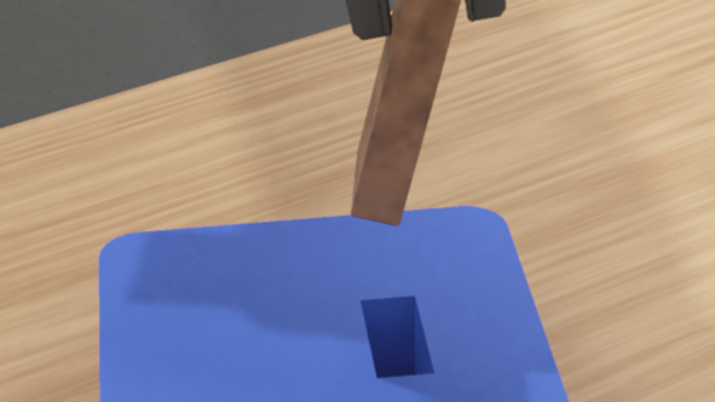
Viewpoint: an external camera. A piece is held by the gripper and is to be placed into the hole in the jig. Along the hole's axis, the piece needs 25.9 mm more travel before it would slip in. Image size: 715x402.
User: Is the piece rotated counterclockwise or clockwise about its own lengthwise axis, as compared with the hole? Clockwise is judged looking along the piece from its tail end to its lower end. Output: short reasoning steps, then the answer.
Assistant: Across its lower end, its midline runs from (357, 186) to (397, 195)
Matched to the hole, that would run from (357, 188) to (396, 193)
So it's rolled about 10° clockwise
So: clockwise
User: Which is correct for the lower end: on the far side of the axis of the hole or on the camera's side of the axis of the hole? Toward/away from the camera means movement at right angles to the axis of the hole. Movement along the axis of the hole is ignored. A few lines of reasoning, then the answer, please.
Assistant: Lower end at (377, 190), hole at (396, 335)
Gap along the axis ≈ 25.9 mm
Pushed straight in, it lands at (379, 318)
Its miss has a component of 17.9 px away from the camera
Scale that way ≈ 3.37 px/mm
Offset = 17.9 / 3.37 = 5.3 mm
So: far side
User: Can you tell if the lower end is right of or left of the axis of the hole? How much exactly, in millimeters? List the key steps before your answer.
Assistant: Lower end at (377, 190), hole at (396, 335)
Gap along the axis ≈ 25.9 mm
Pushed straight in, it lands at (379, 318)
Its miss has a component of 17.0 px left
Scale that way ≈ 5.79 px/mm
Offset = 17.0 / 5.79 = 2.9 mm
So: 2.9 mm left
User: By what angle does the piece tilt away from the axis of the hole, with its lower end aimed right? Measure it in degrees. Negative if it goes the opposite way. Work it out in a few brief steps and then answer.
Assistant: Lower end at (377, 190)
30 mm back along its center line: (419, 28)
If it were straight, that would be at (374, 26)
The difference has a component of 45.2 px right
At about 6.39 px/mm, that's 45.2 / 6.39 = 7.1 mm
Its tail end leans asin(7.1 / 30) = 14° that way, so its lower end points left
So: -14
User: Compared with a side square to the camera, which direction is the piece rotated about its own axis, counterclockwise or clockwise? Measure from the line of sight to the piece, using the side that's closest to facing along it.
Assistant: counterclockwise
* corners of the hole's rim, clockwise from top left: (360, 300), (414, 295), (434, 373), (376, 378)
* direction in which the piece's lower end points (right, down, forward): [-0.22, 0.80, 0.55]
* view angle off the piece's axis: 61 deg
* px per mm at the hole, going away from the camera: 3.4
